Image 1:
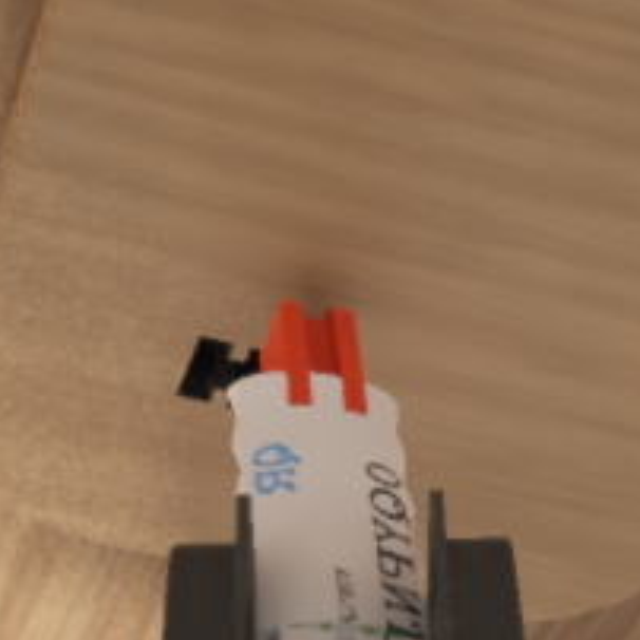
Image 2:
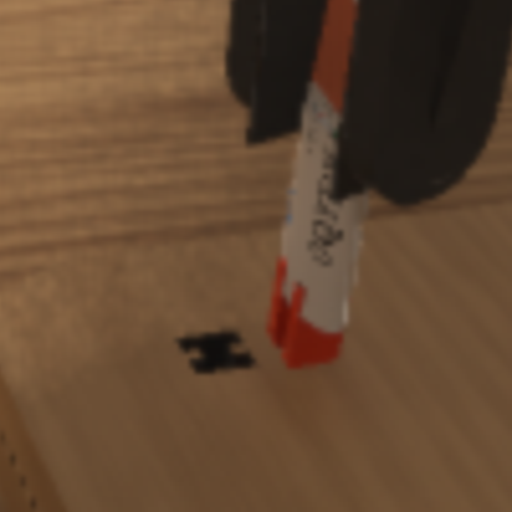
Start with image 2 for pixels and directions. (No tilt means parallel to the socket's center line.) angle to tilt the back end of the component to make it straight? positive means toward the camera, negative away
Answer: -5°
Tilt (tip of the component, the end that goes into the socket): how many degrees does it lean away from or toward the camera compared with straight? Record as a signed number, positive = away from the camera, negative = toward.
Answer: 5°
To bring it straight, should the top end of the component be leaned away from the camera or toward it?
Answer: Lean it 5 degrees away from the camera.
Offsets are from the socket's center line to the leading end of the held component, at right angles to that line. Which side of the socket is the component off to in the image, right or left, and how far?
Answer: Right, 8.4 mm
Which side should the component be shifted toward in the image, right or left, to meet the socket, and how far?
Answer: Left, 8.4 mm
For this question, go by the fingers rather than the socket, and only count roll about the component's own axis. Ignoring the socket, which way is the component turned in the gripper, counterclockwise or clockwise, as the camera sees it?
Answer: It's turned clockwise in the gripper.
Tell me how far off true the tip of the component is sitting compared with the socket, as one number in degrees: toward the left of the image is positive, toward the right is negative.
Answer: 2°
